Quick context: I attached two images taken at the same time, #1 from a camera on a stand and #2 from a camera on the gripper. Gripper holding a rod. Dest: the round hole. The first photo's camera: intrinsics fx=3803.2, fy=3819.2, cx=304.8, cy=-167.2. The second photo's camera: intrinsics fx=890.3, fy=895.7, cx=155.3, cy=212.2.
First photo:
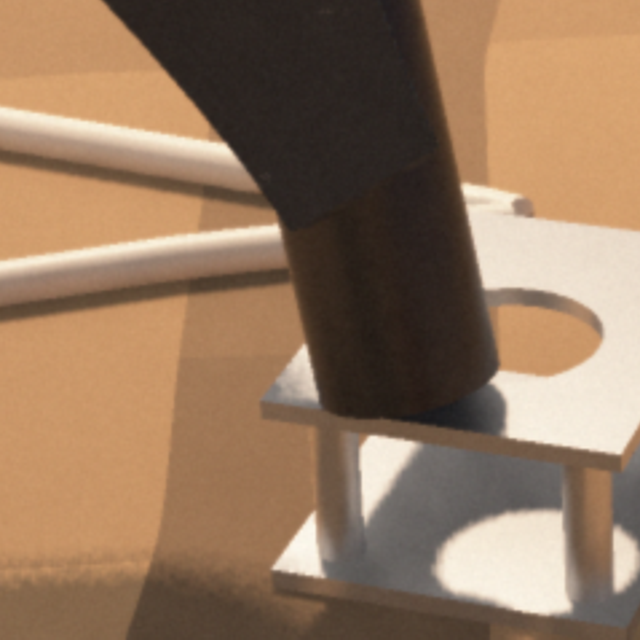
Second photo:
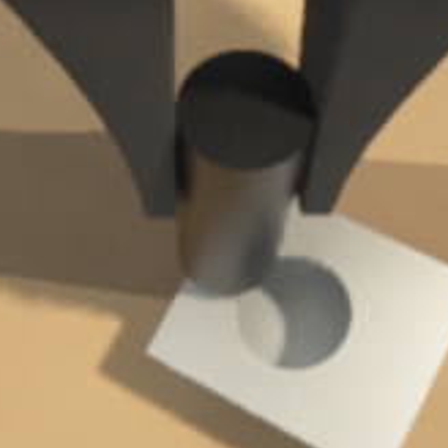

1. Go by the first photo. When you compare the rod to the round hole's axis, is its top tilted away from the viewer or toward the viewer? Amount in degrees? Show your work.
If it were straight, the rod would be seen about 61° from end-on
It's seen about 70° from end-on
Its top leans 70 - 61 = 9° away from the viewer, so its leading end points toward the viewer
So: Away, 9°

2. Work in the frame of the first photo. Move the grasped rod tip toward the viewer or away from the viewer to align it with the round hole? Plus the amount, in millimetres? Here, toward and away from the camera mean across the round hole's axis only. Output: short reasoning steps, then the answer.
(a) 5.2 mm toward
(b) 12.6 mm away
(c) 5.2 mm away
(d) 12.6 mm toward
Leading end at (409, 380), round hole at (505, 334)
Gap along the axis ≈ 2.1 mm
Pushed straight in, it lands at (410, 399)
Its miss has a component of 60.6 px toward the viewer
Scale that way ≈ 4.82 px/mm
Offset = 60.6 / 4.82 = 12.6 mm
So: b

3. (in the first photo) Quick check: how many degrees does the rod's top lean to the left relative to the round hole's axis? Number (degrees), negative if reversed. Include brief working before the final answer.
Leading end at (409, 380)
10 mm back along its center line: (388, 287)
If it were straight, that would be at (404, 291)
The difference has a component of 16.1 px to the left
At about 10.09 px/mm, that's 16.1 / 10.09 = 1.6 mm
Its top leans asin(1.6 / 10) = 9° that way, so its leading end points to the right
So: +9

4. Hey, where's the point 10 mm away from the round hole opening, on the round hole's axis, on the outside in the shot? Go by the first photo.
(501, 247)

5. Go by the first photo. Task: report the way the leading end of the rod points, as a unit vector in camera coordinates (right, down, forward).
[0.21, 0.95, 0.21]

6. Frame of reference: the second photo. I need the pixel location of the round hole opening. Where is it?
(292, 311)

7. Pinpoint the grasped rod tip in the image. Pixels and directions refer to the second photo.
(227, 246)

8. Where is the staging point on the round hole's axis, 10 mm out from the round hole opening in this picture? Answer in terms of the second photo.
(290, 300)

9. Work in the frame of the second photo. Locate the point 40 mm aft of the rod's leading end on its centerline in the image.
(241, 135)

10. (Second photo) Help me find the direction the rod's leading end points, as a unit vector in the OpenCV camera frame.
[0.02, 0.42, 0.91]

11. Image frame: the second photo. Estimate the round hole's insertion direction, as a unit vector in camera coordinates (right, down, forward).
[0.19, 0.28, 0.94]

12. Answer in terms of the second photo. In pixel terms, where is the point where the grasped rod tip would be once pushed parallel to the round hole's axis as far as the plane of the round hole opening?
(229, 249)
